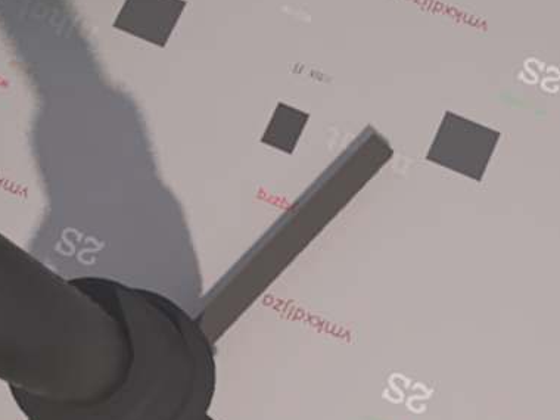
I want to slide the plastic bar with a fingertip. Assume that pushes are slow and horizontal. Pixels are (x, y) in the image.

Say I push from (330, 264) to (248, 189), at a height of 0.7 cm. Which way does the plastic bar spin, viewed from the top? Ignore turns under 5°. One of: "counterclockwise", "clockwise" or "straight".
counterclockwise
